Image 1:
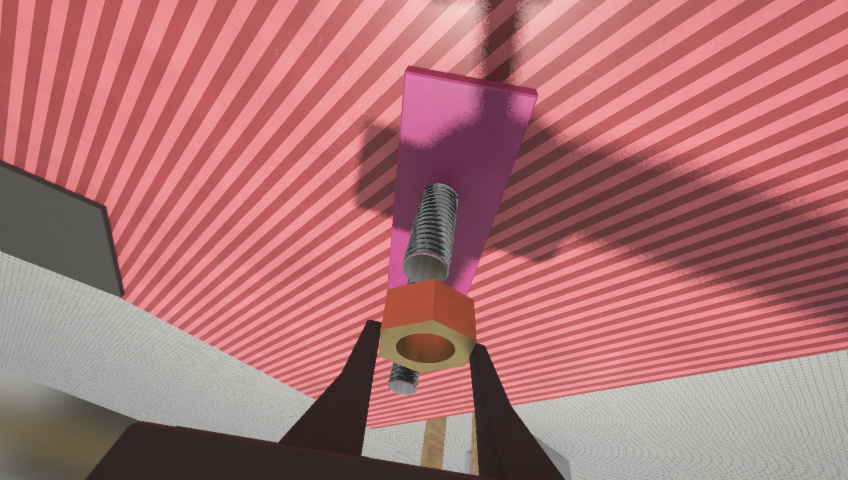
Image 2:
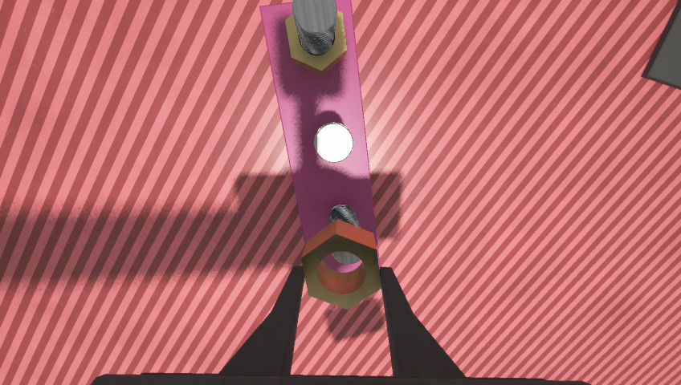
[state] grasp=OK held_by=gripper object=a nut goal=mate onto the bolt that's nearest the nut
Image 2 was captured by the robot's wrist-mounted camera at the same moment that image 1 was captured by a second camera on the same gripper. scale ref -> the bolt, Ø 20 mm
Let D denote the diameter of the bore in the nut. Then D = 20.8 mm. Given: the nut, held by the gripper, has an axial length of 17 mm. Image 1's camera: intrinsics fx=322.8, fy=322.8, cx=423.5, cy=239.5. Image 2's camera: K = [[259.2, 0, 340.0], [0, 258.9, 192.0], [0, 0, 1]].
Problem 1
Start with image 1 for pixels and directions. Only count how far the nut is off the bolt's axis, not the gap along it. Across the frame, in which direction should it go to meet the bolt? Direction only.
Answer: left
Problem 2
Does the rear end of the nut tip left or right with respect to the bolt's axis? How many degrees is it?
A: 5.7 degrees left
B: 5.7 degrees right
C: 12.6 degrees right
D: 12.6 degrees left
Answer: B
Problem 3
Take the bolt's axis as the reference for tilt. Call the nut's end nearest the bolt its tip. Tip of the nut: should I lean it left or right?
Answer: Right.
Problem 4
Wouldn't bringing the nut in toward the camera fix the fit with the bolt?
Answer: Yes
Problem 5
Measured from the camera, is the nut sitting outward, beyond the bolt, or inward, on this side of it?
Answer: Outward
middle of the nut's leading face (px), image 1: (427, 308)
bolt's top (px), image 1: (425, 270)
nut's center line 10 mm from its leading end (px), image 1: (426, 331)
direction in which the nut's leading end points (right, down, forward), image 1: [0.06, -0.68, 0.73]
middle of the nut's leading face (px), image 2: (342, 253)
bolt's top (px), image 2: (349, 249)
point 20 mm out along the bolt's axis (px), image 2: (353, 269)
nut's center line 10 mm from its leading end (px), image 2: (342, 264)
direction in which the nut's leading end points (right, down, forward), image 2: [0.03, -0.26, 0.97]
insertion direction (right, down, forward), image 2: [-0.07, -0.26, 0.96]
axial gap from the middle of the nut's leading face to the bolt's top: 14 mm
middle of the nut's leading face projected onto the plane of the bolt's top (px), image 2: (340, 241)
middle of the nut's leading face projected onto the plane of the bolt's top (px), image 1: (432, 281)
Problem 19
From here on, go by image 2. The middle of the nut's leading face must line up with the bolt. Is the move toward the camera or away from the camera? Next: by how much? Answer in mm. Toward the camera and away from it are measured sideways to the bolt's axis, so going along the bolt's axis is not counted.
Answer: 6 mm away
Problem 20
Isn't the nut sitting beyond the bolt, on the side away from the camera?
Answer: No
